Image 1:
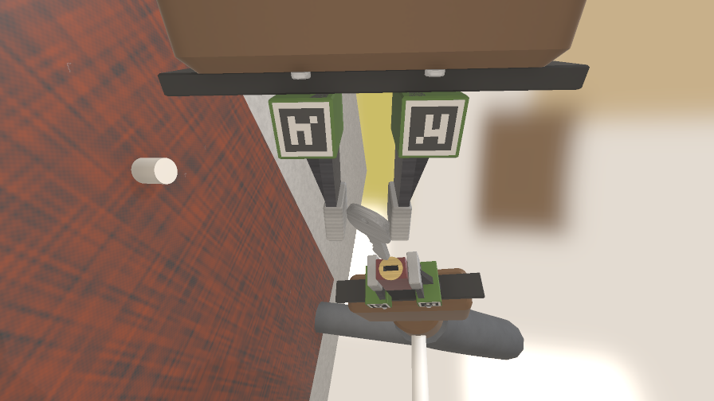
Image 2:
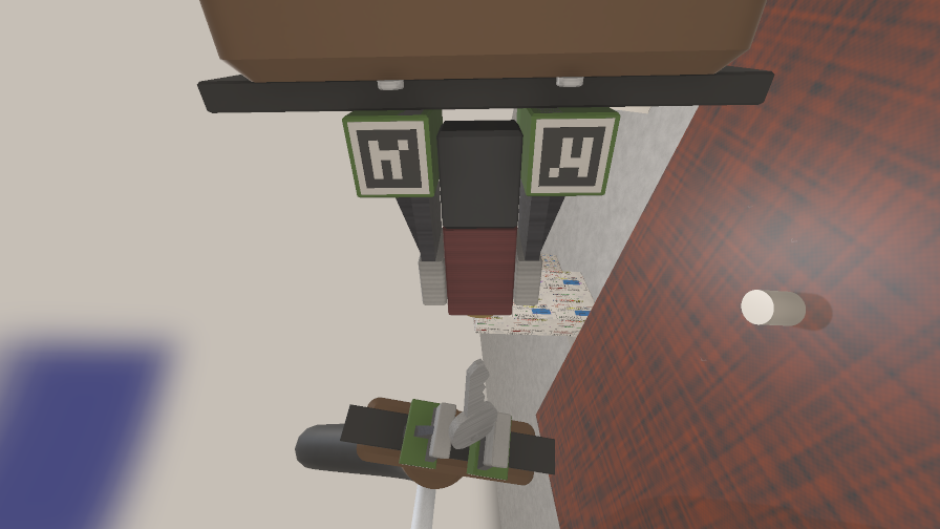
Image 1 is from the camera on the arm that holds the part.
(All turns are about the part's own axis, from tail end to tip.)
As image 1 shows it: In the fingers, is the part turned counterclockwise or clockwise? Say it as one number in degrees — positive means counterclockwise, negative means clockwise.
-32
